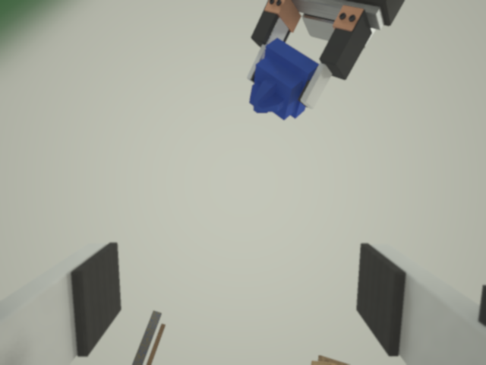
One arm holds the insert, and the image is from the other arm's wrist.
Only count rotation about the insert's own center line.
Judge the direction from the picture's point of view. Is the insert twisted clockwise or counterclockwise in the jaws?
clockwise
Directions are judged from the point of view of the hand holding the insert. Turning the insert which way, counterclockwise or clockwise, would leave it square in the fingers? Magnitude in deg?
15 deg clockwise
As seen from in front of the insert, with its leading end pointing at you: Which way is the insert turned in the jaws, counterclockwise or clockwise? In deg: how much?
15 deg clockwise
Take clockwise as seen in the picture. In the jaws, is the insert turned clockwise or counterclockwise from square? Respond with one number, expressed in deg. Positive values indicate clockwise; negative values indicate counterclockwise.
15
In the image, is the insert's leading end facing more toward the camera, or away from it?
toward
